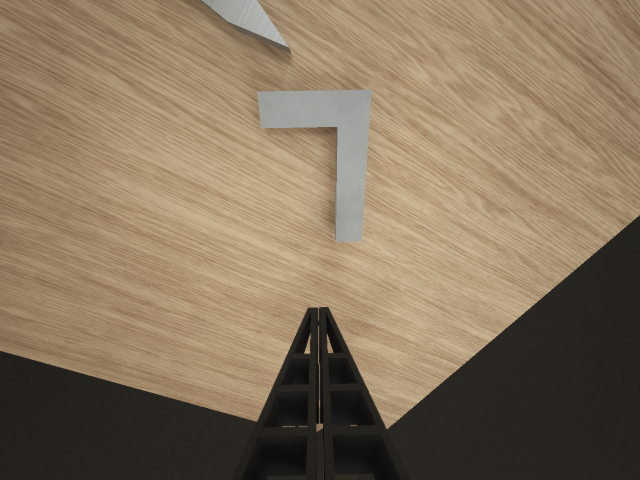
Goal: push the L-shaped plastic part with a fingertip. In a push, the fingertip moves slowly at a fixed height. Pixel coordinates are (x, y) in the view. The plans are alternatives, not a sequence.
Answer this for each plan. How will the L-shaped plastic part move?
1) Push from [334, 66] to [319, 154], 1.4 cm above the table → It slides, and turns counterclockwise by about 10° (seen from above).
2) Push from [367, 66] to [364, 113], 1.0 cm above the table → It slides, and turns clockwise by about 10° (seen from above).
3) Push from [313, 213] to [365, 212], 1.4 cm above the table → It slides, and turns counterclockwise by about 20° (seen from above).
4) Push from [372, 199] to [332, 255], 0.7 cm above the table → It slides, and turns clockwise by about 15° (seen from above).
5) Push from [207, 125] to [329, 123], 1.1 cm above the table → It slides, and turns clockwise by about 20° (seen from above).
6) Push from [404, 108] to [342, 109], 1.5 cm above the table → It slides, and turns counterclockwise by about 15° (seen from above).
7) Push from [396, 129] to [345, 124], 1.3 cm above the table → It slides, and turns counterclockwise by about 15° (seen from above).
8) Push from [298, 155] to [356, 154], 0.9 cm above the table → It slides along with almost no turn.
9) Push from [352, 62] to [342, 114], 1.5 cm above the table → It slides along with almost no turn.
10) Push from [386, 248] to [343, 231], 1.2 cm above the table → It slides, and turns clockwise by about 15° (seen from above).
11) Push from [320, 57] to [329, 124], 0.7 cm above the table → It slides along with almost no turn.
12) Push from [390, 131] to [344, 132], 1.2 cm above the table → It slides, and turns counterclockwise by about 15° (seen from above).
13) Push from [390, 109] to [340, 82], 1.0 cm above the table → It slides, and turns counterclockwise by about 20° (seen from above).
